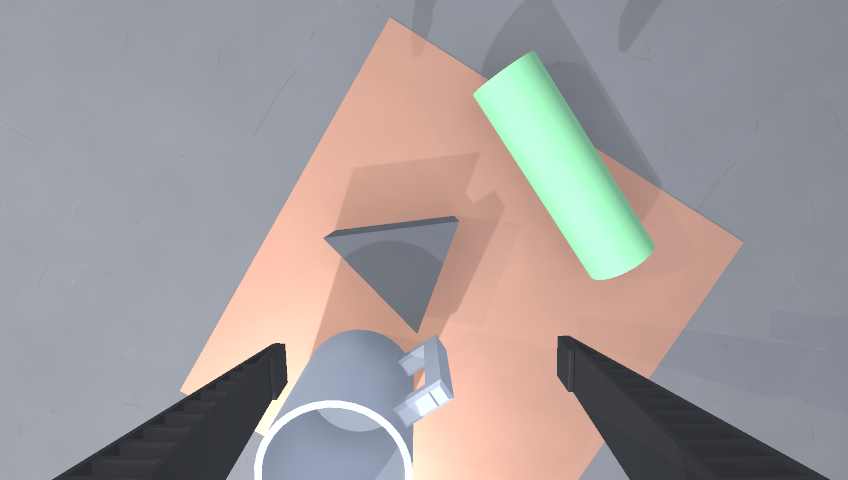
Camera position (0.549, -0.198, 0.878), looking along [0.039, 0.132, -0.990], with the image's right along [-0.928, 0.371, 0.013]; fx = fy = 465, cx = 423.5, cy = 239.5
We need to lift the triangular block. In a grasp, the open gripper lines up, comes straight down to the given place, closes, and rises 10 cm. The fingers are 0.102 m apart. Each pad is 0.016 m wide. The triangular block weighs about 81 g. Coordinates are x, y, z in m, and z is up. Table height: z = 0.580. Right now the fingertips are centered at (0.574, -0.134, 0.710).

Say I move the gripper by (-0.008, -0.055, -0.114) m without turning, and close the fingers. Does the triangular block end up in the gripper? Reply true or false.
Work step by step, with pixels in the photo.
Open fingertips: (314, 202) and (483, 198)
Their height above the table: 0.016 m
Way in: clear.
Between the pads: nothing. They close 0.003 m to the side of it.
Answer: false

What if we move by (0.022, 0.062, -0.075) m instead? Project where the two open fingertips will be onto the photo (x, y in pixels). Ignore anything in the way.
(334, 421) and (517, 416)

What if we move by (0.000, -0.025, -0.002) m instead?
(261, 301) and (532, 294)
